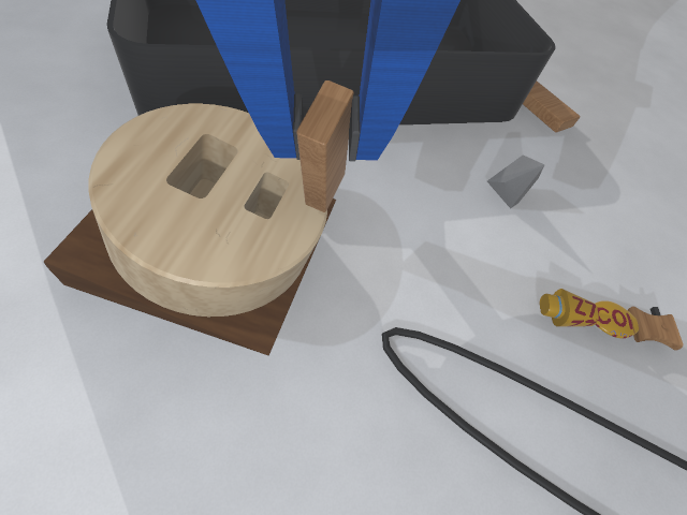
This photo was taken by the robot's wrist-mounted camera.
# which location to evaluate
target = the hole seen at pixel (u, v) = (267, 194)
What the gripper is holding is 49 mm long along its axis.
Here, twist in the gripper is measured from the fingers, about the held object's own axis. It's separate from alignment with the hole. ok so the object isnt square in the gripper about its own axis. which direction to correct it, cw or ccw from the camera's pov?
ccw
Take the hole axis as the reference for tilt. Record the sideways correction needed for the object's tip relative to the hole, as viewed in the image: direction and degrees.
Left, 12°
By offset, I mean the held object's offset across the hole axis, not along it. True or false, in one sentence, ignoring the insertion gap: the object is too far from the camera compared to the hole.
True, it is too far from the camera.
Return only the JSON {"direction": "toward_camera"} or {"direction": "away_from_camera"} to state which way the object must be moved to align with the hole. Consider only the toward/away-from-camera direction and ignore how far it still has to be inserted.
{"direction": "toward_camera"}
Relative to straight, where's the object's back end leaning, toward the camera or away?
It's leaning toward the camera.
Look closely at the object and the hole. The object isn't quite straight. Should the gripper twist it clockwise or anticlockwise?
anticlockwise
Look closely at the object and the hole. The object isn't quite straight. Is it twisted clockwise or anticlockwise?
clockwise
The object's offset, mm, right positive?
20.1 mm
